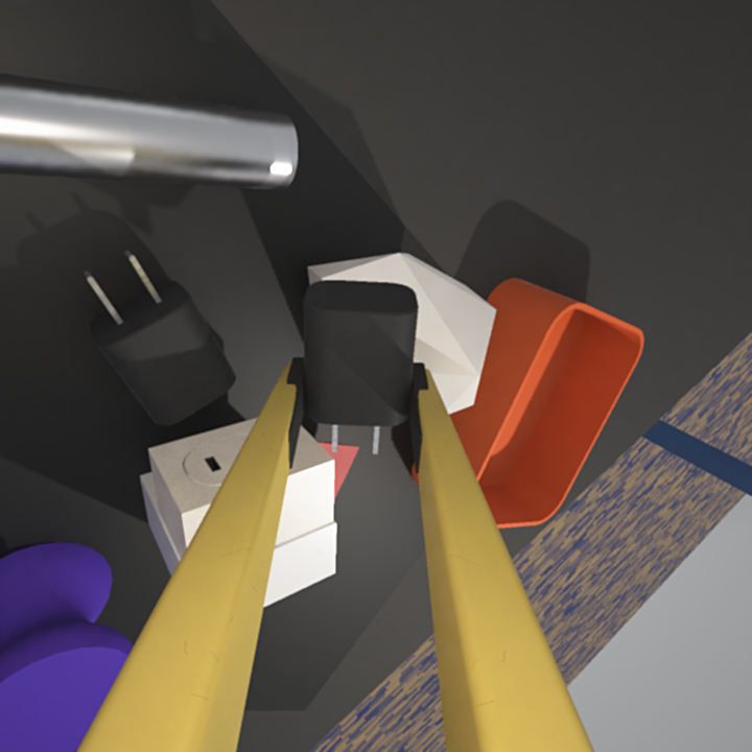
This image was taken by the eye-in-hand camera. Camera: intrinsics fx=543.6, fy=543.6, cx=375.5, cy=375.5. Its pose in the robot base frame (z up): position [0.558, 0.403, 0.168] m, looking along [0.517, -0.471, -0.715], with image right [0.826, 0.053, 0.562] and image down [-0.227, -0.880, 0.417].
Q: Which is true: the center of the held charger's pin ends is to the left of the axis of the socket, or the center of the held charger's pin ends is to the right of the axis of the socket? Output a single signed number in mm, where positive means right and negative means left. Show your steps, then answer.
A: Leading end at [355, 448], socket at [232, 457]
Gap along the axis ≈ 5.9 mm
Pushed straight in, it lands at [354, 463]
Its miss has a component of 122.1 px right
Scale that way ≈ 3.15 px/mm
Offset = 122.1 / 3.15 = 38.8 mm
Final answer: 38.8

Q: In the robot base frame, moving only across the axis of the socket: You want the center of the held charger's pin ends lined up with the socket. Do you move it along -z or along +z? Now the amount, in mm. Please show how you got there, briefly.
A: Move right ≈ -38.8 mm, along [0.90, 0.00, 0.44]
Move to the far side ≈ 5.8 mm, along [0.44, 0.00, -0.90]
z: -38.8 × 0.44 + 5.8 × -0.9 = -22.3 mm
Final answer: 22.3 mm -z

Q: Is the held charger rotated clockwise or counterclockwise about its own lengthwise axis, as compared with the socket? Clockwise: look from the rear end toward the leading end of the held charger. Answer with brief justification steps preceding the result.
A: Across its leading end, its midline runs from [332, 447] to [377, 449]
Matched to the socket, that would run from [335, 455] to [373, 441]
So it's rolled about 34° clockwise
Final answer: clockwise

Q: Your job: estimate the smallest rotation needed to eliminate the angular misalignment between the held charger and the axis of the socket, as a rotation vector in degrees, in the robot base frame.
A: [0, 0, 0]

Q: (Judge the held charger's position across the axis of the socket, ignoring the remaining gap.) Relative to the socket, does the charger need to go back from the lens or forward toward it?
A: Back from the lens, 5.8 mm.

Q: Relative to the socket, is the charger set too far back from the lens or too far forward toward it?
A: Too far forward toward the lens, 5.8 mm.

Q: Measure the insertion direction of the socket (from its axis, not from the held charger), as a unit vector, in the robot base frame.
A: [0.00, -1.00, 0.00]
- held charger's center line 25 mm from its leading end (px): [358, 379]
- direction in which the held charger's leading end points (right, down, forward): [-0.05, 0.88, 0.47]
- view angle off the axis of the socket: 54°
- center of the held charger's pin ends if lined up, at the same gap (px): [230, 442]
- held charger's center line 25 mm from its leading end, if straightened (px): [358, 379]
